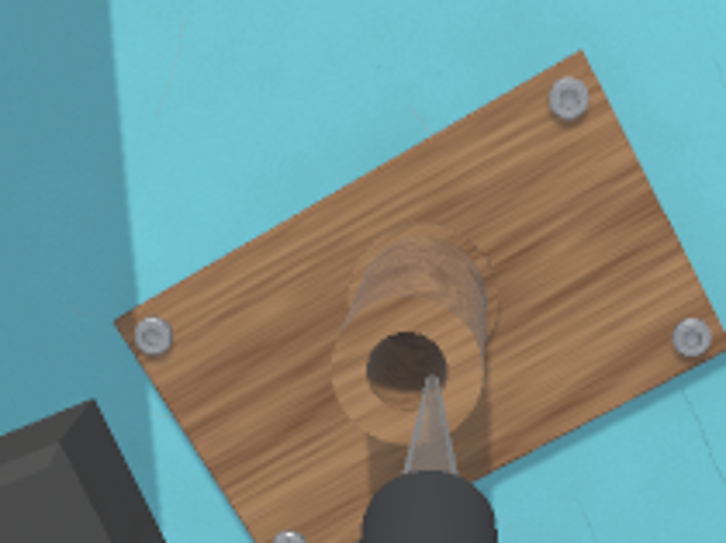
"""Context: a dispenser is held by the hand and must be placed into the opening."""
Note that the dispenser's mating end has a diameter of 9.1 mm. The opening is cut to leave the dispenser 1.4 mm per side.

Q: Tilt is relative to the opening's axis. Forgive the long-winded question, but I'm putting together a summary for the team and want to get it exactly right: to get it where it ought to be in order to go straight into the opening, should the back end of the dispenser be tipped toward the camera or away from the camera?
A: Toward
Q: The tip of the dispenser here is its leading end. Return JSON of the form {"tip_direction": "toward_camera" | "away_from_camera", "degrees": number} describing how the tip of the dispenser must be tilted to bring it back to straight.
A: {"tip_direction": "away_from_camera", "degrees": 6}
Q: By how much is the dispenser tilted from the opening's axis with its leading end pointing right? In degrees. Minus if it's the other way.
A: -3
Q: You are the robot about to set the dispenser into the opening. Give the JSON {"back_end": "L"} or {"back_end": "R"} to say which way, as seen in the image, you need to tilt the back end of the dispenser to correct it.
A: {"back_end": "L"}
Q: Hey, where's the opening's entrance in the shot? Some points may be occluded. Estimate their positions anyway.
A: (407, 371)
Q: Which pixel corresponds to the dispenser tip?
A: (432, 381)
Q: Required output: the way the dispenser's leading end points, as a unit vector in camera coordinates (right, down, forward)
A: [0.00, -0.47, 0.88]
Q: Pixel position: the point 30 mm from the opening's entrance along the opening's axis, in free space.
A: (393, 434)
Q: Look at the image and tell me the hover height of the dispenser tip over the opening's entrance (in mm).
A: 3.7
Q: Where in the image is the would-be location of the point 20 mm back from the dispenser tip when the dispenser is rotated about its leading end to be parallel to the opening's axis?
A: (425, 422)
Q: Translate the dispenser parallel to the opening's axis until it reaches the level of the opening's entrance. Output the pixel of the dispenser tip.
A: (433, 374)
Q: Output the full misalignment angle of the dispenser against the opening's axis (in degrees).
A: 7
